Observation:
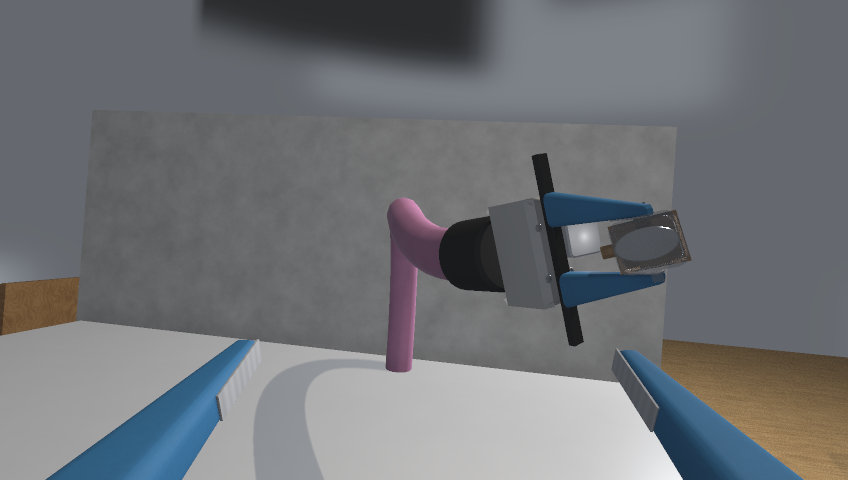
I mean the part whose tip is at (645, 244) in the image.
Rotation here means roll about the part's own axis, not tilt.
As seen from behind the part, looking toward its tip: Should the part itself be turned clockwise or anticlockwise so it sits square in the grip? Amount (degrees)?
Anticlockwise, 5.7 deg
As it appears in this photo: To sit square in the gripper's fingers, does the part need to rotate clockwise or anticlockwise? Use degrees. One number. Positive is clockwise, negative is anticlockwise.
5.7
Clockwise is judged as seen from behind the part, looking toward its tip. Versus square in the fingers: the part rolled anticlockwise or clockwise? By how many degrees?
Clockwise, 5.7 deg
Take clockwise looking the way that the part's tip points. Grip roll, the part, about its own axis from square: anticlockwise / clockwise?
Clockwise
